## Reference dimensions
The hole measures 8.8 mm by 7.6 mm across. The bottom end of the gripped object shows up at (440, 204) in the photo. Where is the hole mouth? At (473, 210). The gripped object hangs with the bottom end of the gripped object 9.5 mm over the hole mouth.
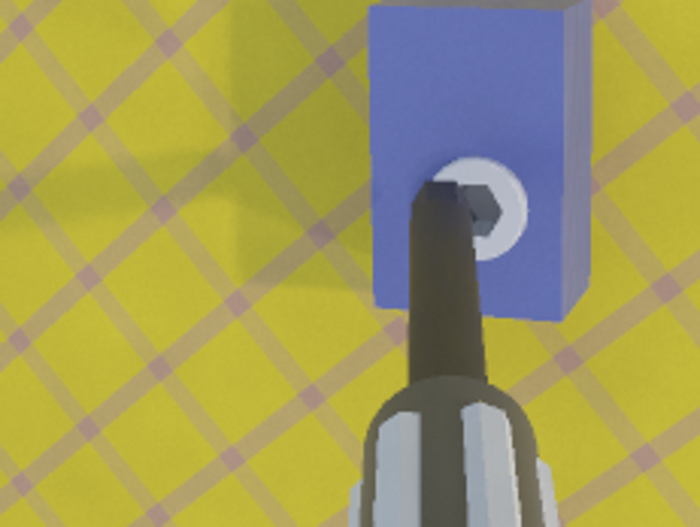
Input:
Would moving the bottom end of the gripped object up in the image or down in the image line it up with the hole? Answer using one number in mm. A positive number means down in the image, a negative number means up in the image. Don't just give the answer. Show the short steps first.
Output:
Tip at (440, 204), hole at (473, 210)
Gap along the axis ≈ 9.5 mm
Pushed straight in, it lands at (459, 189)
Its miss has a component of 20.2 px up in the image
Scale that way ≈ 6.83 px/mm
Offset = 20.2 / 6.83 = 3.0 mm
Final answer: 3.0

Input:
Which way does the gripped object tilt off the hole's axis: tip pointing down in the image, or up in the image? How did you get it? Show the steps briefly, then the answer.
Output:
Tip at (440, 204)
50 mm back along its center line: (446, 349)
If it were straight, that would be at (306, 305)
The difference has a component of 37.4 px down in the image
At about 8.76 px/mm, that's 37.4 / 8.76 = 4.3 mm
Its rear end leans asin(4.3 / 50) = 5° that way, so its tip points up in the image
Final answer: up

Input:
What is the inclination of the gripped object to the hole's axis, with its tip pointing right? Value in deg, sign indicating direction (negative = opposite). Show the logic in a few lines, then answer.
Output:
Tip at (440, 204)
50 mm back along its center line: (446, 349)
If it were straight, that would be at (306, 305)
The difference has a component of 132.3 px right
At about 8.74 px/mm, that's 132.3 / 8.74 = 15.1 mm
Its rear end leans asin(15.1 / 50) = 18° that way, so its tip points left
Final answer: -18

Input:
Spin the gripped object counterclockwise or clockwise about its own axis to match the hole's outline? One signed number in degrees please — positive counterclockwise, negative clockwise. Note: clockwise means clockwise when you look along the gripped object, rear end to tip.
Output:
2
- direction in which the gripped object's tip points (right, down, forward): [0.00, -0.35, 0.94]
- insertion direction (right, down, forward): [0.30, -0.26, 0.92]
